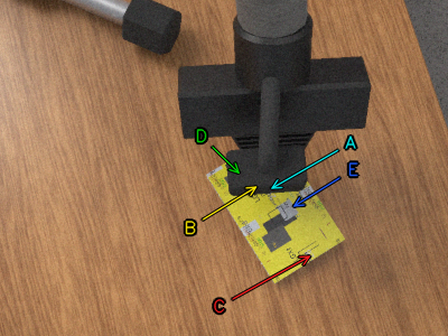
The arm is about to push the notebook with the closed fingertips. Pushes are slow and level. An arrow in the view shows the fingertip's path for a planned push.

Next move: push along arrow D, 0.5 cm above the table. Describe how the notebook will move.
It slides along with almost no turn.
